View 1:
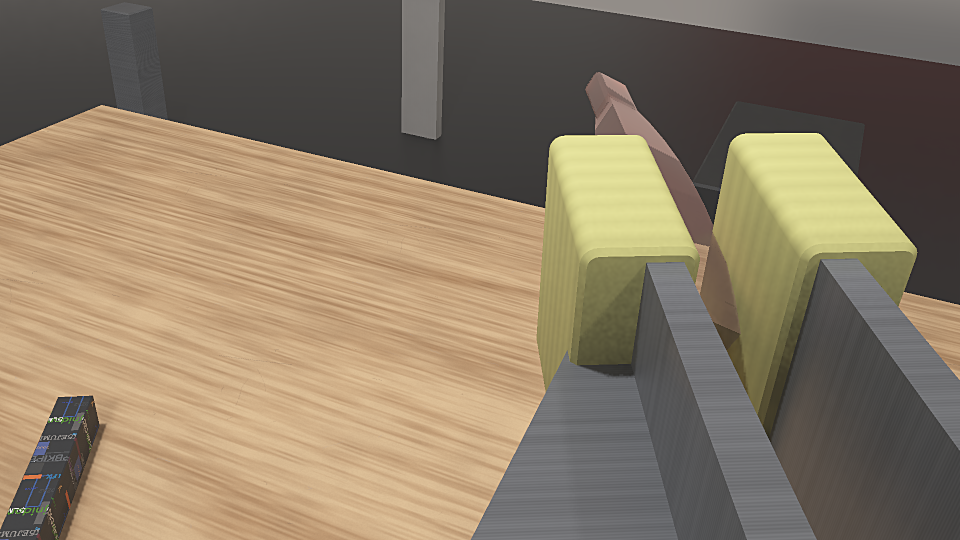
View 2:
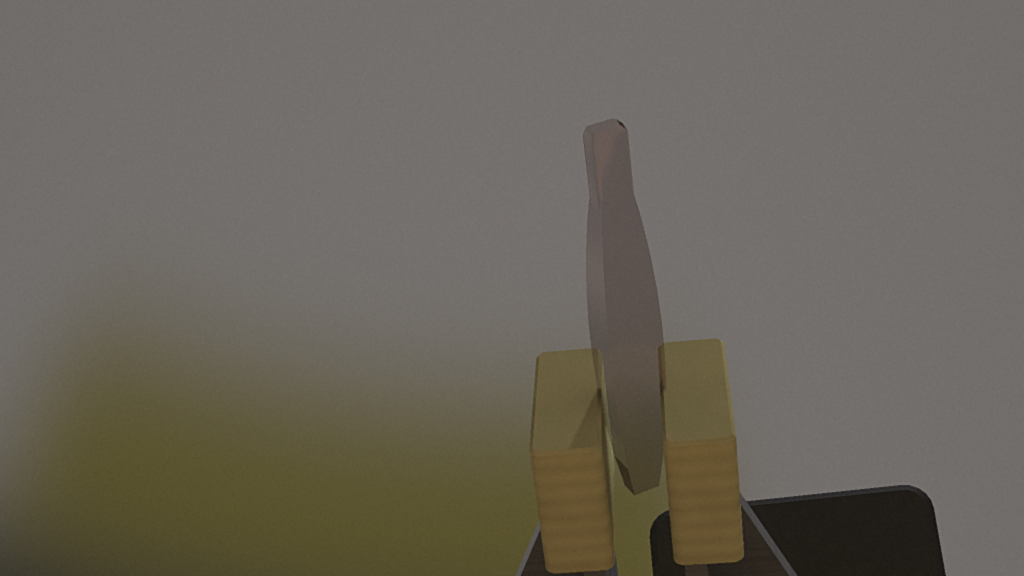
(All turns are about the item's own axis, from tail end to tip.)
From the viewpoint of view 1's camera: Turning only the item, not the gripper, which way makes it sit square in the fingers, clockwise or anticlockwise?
anticlockwise
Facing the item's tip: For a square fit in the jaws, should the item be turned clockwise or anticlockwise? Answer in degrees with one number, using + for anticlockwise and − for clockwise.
-28
